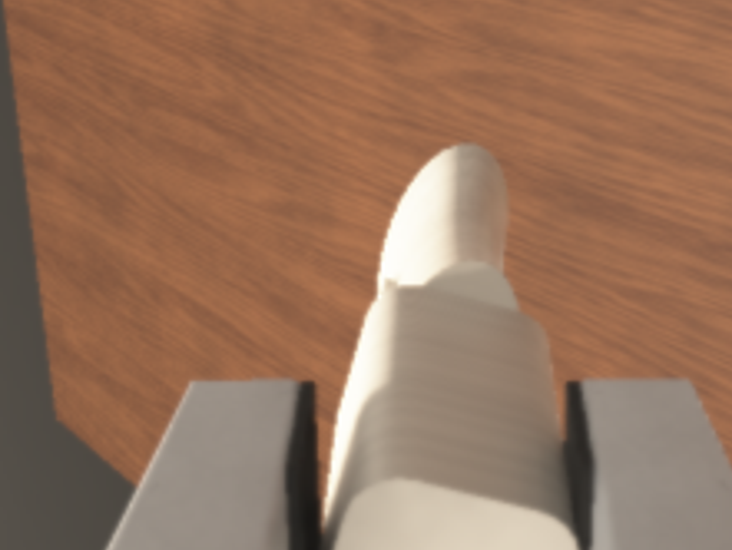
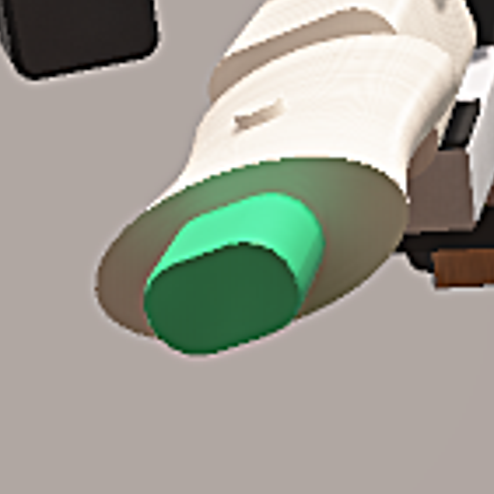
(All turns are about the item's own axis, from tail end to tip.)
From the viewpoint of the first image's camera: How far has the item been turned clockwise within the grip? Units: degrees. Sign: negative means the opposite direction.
16
